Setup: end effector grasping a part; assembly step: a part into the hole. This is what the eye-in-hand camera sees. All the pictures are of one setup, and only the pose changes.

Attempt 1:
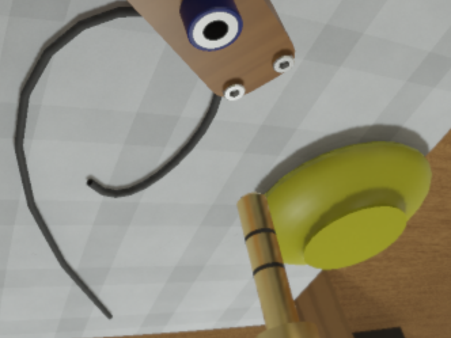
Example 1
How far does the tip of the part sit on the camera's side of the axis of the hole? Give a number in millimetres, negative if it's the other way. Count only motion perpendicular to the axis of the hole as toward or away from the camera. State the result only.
-1
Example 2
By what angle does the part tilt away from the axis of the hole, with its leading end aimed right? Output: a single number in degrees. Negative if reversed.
5
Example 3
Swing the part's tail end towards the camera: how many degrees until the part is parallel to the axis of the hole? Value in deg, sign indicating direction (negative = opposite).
2
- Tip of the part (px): [250, 198]
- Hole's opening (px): [215, 30]
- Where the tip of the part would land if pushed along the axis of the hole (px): [195, 41]
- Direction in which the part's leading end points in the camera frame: [-0.25, -0.87, 0.43]

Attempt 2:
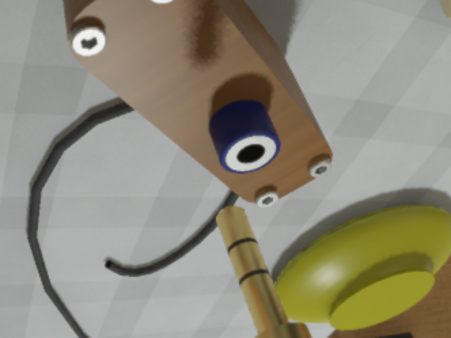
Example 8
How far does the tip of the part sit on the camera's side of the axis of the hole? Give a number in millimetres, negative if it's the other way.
3
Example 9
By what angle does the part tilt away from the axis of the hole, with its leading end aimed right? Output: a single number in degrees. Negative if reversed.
-1
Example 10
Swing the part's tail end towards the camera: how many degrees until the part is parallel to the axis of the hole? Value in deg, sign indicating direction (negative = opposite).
0
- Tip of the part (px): [229, 212]
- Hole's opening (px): [250, 153]
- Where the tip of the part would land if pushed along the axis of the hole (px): [210, 159]
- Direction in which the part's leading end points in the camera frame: [-0.35, -0.81, 0.48]

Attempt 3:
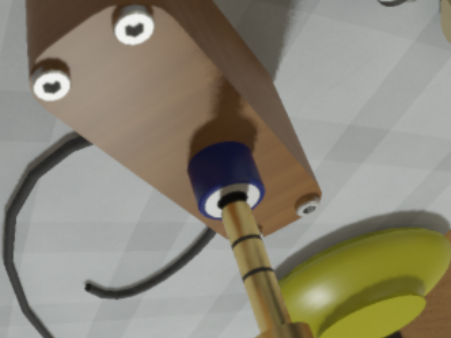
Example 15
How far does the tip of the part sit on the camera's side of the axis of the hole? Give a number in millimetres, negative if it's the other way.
0
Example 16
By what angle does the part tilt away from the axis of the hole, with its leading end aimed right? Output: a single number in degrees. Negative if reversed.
0
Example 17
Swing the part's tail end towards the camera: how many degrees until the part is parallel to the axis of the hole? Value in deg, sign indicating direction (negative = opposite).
0
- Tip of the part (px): [234, 207]
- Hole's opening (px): [232, 200]
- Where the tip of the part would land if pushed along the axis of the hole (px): [232, 200]
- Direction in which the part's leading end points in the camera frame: [-0.33, -0.83, 0.45]
